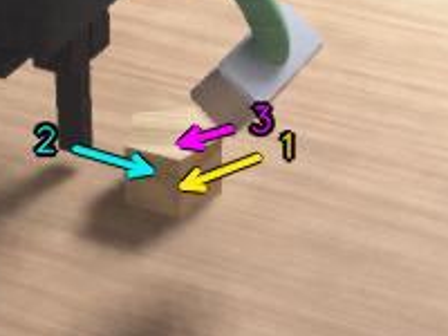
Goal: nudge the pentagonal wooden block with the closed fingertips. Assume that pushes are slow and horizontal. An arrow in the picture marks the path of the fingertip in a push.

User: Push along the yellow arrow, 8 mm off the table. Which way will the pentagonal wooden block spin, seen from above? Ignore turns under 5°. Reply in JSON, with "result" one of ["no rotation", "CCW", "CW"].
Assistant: {"result": "CW"}
